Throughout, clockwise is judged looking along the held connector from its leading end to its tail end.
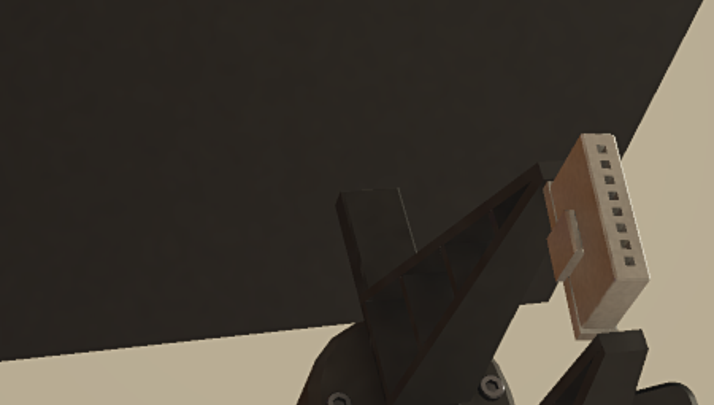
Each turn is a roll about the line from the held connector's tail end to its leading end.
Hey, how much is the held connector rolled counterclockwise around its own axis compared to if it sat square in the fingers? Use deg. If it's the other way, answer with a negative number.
-7
